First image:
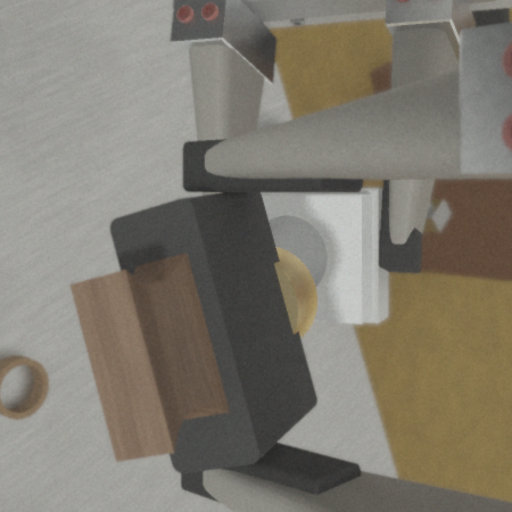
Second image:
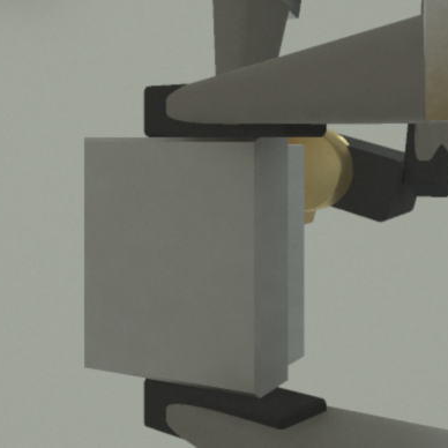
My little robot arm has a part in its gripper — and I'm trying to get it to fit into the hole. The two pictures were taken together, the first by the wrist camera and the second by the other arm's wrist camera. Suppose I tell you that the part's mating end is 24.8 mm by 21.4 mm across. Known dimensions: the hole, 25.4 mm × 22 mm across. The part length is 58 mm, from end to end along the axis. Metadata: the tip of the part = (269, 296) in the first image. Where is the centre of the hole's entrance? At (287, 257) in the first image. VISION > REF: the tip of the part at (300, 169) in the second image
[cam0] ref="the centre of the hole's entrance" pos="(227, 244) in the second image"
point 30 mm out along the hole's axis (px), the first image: (242, 268)
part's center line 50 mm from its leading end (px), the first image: (149, 353)
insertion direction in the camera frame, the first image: [0.41, -0.03, 0.91]
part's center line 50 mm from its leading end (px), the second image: (356, 163)
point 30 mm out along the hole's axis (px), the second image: (287, 230)
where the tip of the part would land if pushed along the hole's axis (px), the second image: (211, 177)
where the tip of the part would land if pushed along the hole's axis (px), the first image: (335, 272)
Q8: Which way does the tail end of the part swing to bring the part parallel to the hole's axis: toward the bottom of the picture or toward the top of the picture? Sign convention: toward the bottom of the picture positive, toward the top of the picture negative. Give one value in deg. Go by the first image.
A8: -2
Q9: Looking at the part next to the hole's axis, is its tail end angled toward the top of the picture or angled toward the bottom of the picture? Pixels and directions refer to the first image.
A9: down
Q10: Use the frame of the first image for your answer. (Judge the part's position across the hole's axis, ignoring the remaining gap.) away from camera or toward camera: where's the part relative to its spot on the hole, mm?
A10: toward camera, 11.5 mm
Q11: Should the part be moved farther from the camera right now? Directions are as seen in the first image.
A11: Yes
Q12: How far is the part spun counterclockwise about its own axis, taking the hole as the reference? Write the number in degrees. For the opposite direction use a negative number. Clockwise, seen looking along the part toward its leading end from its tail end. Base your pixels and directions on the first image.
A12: 15
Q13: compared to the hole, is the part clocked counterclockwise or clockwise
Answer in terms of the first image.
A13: counterclockwise
